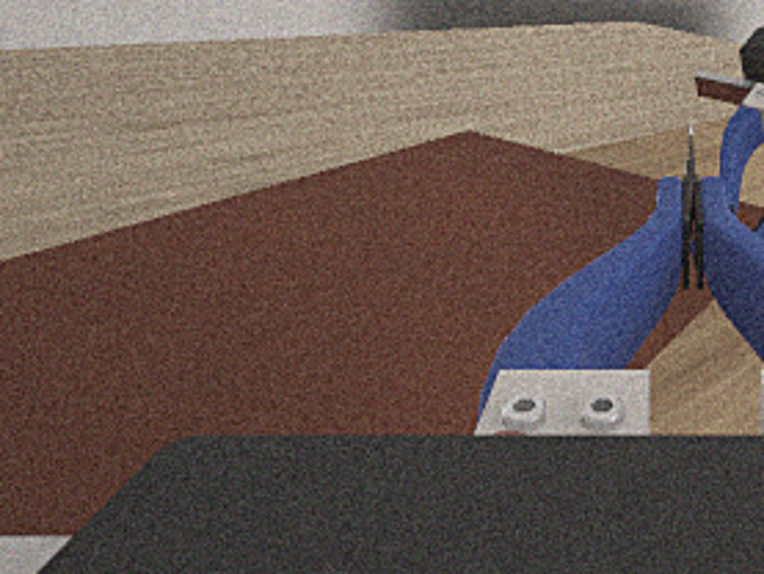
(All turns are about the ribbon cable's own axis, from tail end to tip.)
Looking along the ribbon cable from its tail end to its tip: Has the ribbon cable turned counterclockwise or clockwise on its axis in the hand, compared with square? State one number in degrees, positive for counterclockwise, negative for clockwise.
-4.5
